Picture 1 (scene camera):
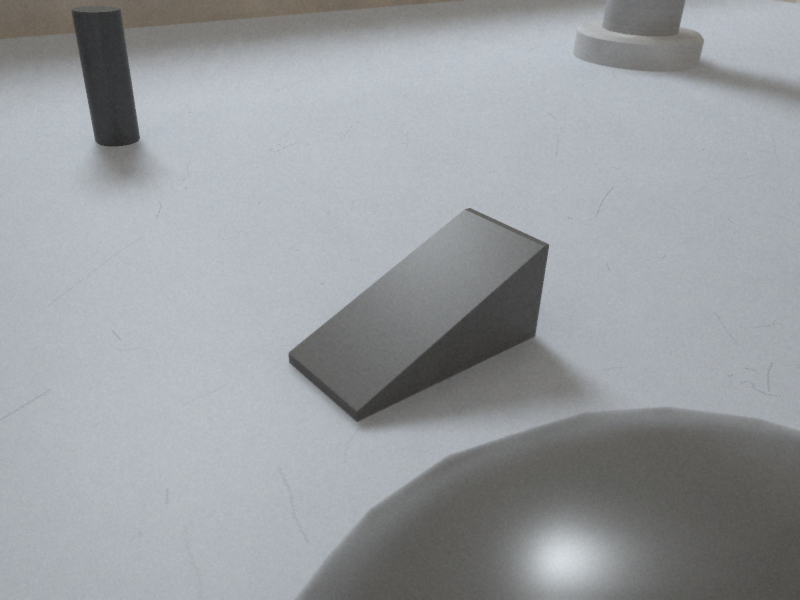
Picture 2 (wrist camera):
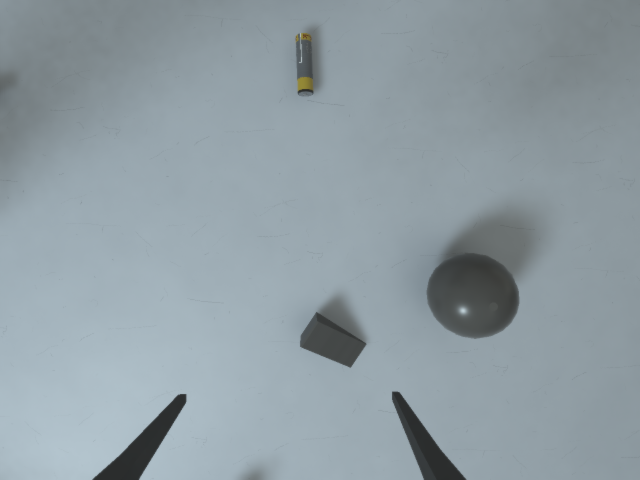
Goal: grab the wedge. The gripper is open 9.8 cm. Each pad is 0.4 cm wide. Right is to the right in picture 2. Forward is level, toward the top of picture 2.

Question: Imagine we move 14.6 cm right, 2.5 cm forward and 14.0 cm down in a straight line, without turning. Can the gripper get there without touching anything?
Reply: No
